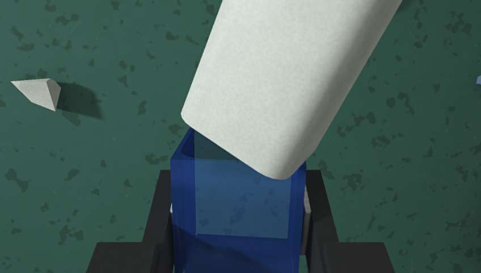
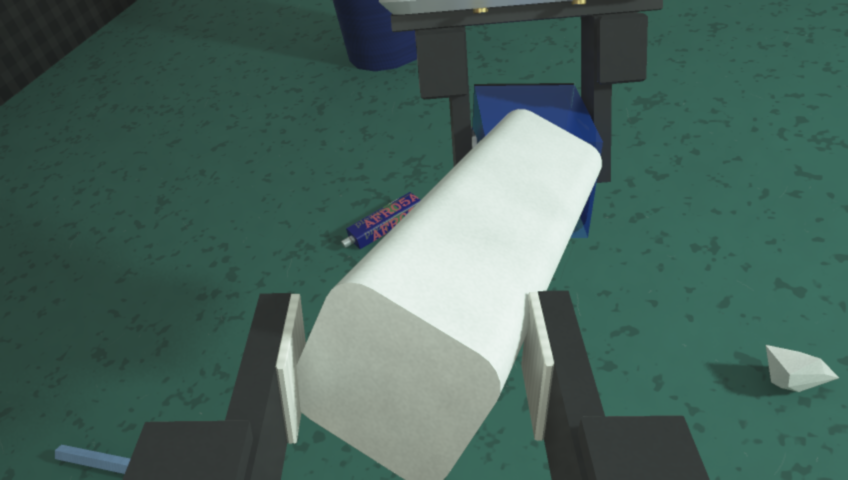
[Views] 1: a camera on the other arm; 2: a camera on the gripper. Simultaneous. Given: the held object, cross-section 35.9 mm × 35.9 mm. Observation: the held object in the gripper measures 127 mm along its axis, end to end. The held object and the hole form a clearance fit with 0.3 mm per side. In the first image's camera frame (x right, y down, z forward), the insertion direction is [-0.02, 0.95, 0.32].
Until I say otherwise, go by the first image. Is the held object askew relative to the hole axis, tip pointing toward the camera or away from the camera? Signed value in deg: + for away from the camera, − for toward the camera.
11
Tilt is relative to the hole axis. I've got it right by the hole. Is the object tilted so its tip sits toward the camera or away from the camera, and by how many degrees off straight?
Tip away from the camera, 11°
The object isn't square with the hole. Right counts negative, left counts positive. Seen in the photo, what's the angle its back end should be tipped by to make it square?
21°
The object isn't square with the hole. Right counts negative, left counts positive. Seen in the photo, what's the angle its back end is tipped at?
-21°
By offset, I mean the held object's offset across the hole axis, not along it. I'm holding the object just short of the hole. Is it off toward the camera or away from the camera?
It's off toward the camera.
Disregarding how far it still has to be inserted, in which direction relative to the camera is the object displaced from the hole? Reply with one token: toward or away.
toward
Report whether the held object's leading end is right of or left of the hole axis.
right
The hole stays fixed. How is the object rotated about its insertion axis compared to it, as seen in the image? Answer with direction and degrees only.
clockwise 23 degrees
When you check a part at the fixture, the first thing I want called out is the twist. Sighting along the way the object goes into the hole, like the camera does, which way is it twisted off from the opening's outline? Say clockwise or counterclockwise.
clockwise
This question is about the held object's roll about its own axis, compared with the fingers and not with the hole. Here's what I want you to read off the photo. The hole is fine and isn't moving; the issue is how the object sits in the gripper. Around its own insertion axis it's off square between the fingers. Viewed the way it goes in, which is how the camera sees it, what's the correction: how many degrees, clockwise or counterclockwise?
24 degrees counterclockwise
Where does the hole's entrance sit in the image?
x=242, y=139
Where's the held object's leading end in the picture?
x=252, y=130
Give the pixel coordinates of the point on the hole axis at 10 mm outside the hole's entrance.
x=242, y=110
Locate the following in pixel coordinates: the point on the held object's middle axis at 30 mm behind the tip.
x=296, y=38
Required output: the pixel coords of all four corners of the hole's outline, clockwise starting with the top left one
x=197, y=121, x=294, y=125, x=301, y=163, x=176, y=157
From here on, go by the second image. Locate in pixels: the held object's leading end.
x=535, y=173
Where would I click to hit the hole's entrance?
x=539, y=192
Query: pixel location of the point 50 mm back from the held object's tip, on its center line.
x=496, y=230
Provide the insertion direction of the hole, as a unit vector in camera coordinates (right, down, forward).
[-0.03, -0.57, 0.82]
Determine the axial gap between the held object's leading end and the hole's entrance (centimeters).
0.7 cm
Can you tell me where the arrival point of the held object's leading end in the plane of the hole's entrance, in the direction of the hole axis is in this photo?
x=531, y=162
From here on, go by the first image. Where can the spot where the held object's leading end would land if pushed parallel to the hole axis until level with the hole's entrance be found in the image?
x=251, y=153
